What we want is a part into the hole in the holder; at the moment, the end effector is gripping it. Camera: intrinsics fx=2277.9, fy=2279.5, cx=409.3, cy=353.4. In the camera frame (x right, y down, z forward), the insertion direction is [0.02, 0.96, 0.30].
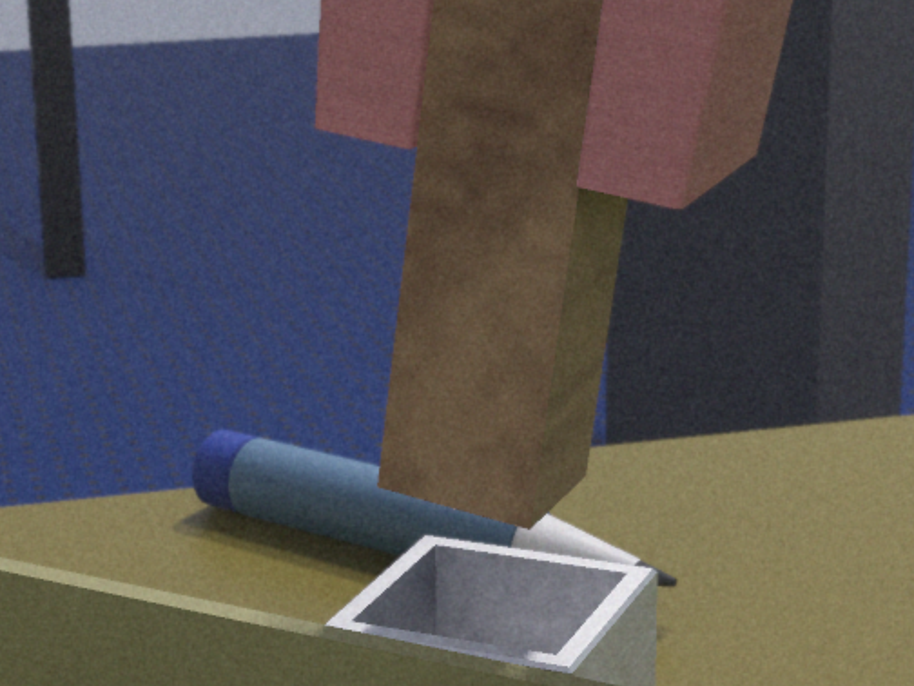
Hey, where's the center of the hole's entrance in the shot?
[492, 596]
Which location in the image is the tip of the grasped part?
[483, 481]
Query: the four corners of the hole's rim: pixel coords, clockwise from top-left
[350, 621], [435, 544], [628, 572], [556, 655]
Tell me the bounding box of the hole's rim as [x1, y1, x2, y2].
[350, 544, 628, 655]
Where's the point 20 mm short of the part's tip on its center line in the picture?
[511, 275]
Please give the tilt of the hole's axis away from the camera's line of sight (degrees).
67°
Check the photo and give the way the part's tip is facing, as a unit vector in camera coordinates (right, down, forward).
[-0.11, 0.93, 0.34]
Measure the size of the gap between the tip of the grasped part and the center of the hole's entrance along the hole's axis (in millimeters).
11.3 mm
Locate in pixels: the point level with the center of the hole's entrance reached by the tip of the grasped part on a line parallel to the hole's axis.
[484, 595]
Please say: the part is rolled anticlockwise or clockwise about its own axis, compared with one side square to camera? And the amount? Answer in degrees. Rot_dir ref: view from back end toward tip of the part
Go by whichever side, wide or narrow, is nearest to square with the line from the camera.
clockwise, 19°
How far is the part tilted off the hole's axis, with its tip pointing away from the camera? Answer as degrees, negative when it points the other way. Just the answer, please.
+3
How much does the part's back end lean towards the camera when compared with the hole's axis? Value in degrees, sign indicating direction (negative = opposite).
+3
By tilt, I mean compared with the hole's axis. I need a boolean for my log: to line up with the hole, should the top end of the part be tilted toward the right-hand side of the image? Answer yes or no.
no
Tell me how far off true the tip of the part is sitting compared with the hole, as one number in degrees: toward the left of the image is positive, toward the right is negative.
7°
